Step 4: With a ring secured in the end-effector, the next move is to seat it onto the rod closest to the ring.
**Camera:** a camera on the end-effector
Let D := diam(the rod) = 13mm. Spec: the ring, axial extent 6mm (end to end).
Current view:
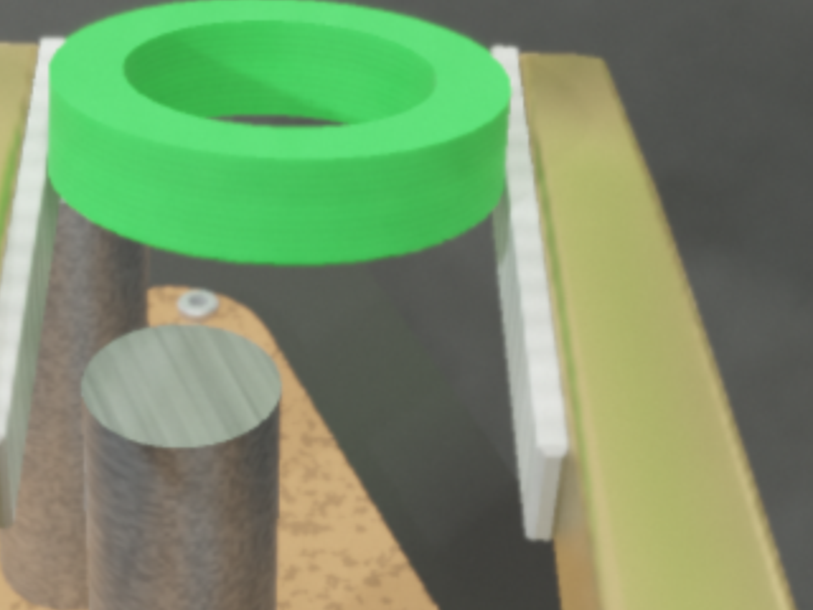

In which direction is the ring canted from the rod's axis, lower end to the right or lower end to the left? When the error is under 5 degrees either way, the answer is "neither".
neither
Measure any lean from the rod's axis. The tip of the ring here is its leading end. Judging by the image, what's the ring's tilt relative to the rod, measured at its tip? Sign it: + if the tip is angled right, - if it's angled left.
-2°
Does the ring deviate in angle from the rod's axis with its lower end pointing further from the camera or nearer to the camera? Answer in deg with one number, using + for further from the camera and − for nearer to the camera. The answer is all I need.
-9
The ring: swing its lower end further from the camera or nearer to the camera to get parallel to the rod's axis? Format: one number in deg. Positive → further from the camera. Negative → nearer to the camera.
+9
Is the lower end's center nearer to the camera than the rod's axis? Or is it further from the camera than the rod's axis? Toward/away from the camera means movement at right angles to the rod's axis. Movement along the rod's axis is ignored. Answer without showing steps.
nearer
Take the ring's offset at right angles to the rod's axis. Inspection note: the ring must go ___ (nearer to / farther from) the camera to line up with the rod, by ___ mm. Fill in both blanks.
Farther from, 5.2 mm
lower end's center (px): (275, 169)
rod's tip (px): (181, 383)
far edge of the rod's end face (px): (183, 323)
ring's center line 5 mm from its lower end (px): (279, 89)
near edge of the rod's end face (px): (179, 447)
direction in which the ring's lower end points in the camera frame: [-0.04, 0.95, 0.31]
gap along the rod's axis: 19.4 mm
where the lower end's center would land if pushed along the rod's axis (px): (270, 434)
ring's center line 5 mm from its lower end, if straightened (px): (277, 95)
